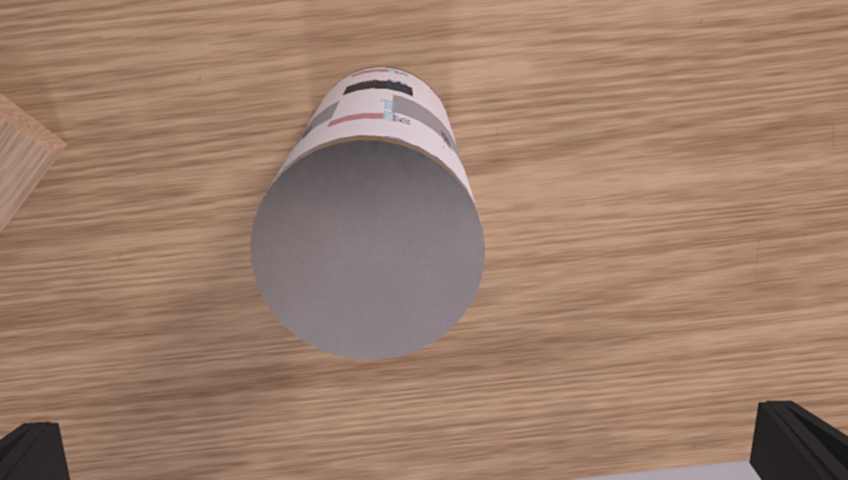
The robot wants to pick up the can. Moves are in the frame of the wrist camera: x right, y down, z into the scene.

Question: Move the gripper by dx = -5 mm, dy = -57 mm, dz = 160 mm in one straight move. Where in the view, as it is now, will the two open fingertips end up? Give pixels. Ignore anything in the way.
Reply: (269, 161) and (541, 155)

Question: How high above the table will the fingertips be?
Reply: 33 mm

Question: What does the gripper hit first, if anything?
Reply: Nothing

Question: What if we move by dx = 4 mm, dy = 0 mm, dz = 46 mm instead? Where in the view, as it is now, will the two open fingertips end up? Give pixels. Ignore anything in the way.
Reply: (197, 387) and (674, 373)

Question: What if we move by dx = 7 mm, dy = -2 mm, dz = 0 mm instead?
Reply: (113, 438) and (799, 418)
